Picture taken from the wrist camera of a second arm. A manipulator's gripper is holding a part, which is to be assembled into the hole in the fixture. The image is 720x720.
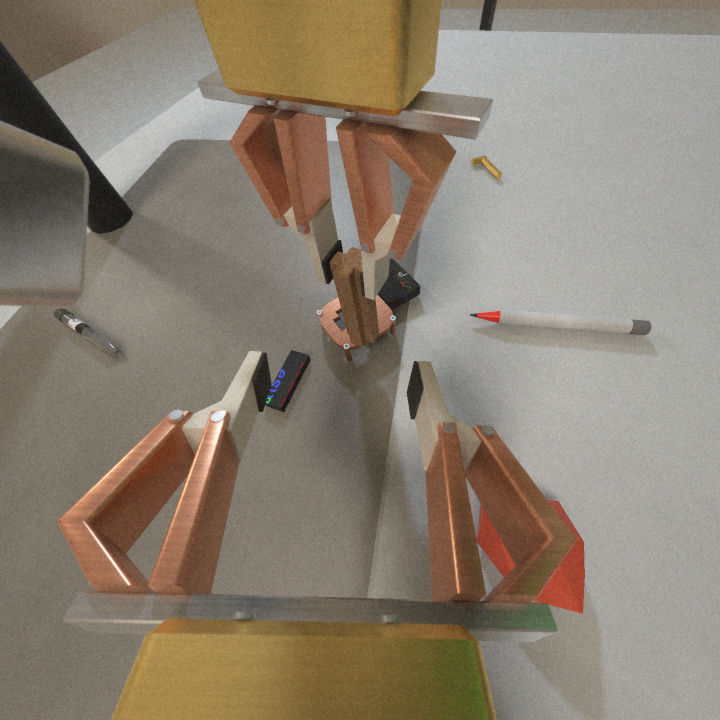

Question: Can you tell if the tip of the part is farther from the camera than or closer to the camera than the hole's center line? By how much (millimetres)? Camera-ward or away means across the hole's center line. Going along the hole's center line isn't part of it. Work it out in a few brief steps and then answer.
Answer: Leading end at x=363, y=334, hole at x=350, y=317
Gap along the axis ≈ 8.4 mm
Pushed straight in, it lands at x=364, y=340
Its miss has a component of 24.5 px closer to the camera
Scale that way ≈ 0.92 px/mm
Offset = 24.5 / 0.92 = 26.6 mm
So: Closer, 26.6 mm
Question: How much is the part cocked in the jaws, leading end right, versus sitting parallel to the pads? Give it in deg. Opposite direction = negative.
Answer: 2
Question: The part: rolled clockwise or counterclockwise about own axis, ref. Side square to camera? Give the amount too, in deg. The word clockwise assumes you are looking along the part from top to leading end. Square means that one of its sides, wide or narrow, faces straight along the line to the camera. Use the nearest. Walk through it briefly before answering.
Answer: Across its leading end, its midline runs from x=351, y=330 to x=375, y=338
Square to the camera, that would run from x=350, y=337 to x=376, y=332
So it's rolled about 35° clockwise
So: Clockwise, 35°
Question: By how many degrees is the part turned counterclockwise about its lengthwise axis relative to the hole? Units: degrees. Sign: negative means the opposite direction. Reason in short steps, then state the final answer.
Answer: Across its leading end, its midline runs from x=351, y=330 to x=375, y=338
Matched to the hole, that would run from x=356, y=326 to x=371, y=343
So it's rolled about 29° counterclockwise
So: 29
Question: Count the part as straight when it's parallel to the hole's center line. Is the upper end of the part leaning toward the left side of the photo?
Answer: Yes
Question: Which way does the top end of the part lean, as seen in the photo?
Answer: Left
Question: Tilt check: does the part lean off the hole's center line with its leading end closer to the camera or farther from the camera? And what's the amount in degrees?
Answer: Closer, 1°
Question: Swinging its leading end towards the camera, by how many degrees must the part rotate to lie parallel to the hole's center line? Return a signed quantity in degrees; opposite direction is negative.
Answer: -1
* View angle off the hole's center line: 38°
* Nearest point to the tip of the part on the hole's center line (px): x=349, y=311
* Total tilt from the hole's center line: 2°
